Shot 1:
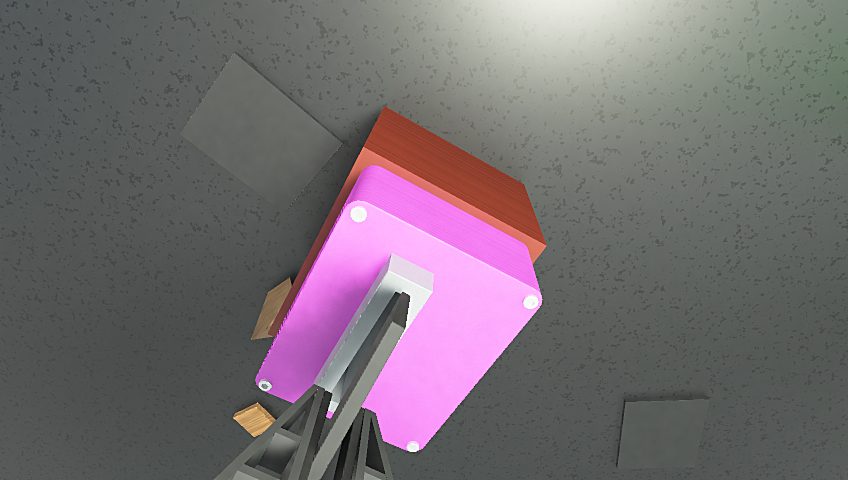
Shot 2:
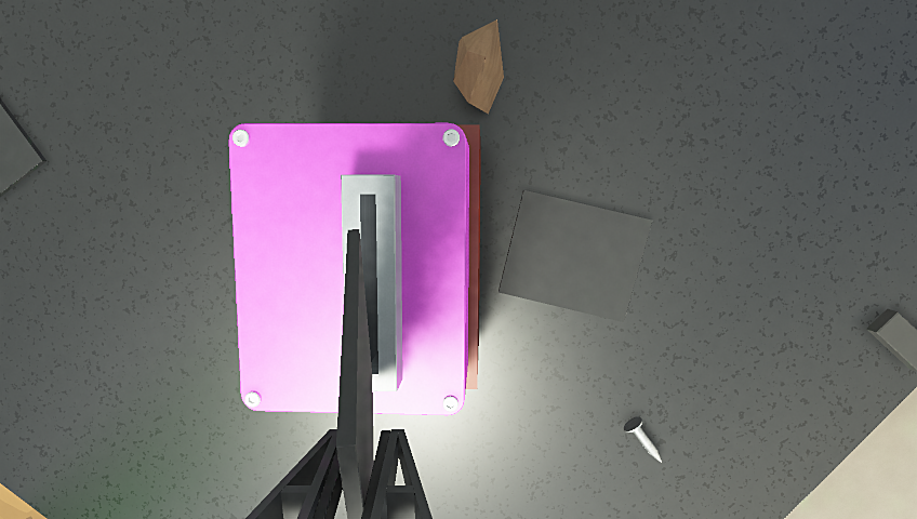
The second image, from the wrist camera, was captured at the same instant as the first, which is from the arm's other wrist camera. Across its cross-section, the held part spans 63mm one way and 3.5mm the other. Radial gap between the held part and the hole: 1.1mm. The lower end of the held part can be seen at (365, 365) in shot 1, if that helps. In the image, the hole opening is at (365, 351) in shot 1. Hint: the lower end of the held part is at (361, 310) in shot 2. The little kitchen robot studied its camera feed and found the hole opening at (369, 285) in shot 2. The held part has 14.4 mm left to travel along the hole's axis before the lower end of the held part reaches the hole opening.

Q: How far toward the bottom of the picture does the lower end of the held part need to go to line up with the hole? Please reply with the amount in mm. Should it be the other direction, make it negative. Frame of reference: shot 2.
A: -6
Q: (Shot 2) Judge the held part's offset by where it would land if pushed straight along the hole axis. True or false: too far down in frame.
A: True
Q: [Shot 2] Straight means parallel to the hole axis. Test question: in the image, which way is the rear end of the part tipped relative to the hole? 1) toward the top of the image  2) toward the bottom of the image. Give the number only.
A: 2
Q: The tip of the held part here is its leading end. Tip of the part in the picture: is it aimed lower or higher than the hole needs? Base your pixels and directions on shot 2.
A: higher
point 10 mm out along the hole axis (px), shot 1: (361, 368)
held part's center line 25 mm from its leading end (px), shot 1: (357, 384)
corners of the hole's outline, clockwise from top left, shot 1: (395, 291), (408, 297), (338, 403), (327, 398)
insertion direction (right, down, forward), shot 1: [0.04, -0.46, 0.88]
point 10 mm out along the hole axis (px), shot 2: (363, 291)
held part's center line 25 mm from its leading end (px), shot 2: (360, 364)
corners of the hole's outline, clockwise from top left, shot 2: (359, 194), (375, 194), (378, 374), (363, 373)
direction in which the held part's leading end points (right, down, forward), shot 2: [-0.14, -0.55, 0.82]
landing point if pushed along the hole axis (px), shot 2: (370, 302)
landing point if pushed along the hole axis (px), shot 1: (370, 341)
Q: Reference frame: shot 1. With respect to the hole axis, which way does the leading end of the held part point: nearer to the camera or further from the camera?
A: further
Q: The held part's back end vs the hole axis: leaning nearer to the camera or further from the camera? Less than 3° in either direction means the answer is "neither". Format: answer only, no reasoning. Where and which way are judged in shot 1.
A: nearer
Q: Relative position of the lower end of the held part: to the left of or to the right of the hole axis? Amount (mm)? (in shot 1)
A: right, 1 mm
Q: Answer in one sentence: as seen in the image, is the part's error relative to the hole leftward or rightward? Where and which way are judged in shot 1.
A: Its error is rightward.
